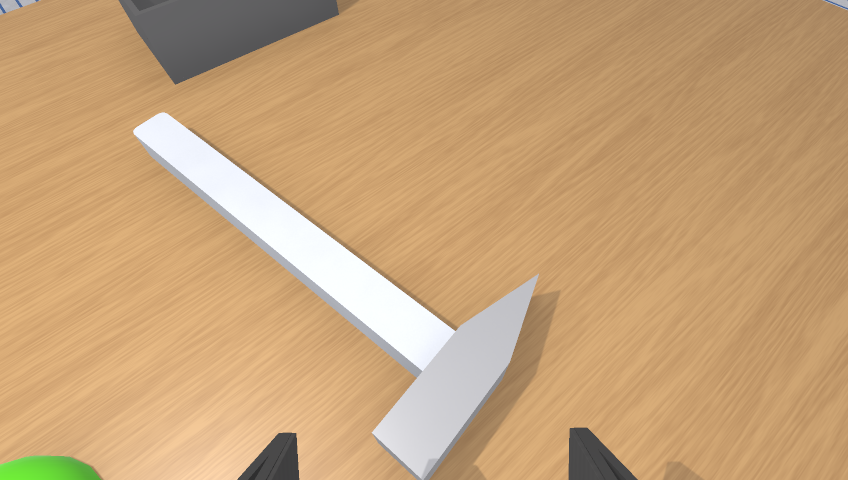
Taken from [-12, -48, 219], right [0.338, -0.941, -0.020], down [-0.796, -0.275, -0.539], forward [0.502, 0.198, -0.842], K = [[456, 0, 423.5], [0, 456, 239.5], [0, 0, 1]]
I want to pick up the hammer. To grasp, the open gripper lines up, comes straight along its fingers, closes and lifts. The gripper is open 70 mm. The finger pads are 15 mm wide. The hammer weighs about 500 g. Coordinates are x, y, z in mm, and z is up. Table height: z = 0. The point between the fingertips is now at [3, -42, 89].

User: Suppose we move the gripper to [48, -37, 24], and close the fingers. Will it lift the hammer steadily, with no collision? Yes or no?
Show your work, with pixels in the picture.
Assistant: Open fingertips: [375, 367] and [538, 364]
Their height above the table: 24 mm
Way in: clear.
The fingers overlap it by 9 mm from their tips.
They meet a corner or a slope.
That's too steep for friction to hold.
Answer: No

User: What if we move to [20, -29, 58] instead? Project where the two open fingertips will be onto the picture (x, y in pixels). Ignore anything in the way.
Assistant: [310, 406] and [516, 402]

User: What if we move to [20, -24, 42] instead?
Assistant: [306, 413] and [495, 409]

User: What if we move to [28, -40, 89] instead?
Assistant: [331, 367] and [575, 363]

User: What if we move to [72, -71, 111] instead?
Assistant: [486, 235] and [736, 230]

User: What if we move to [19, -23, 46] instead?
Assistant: [303, 411] and [495, 407]

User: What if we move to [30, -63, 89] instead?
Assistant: [409, 390] and [661, 386]

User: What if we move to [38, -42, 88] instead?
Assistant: [354, 339] and [588, 334]
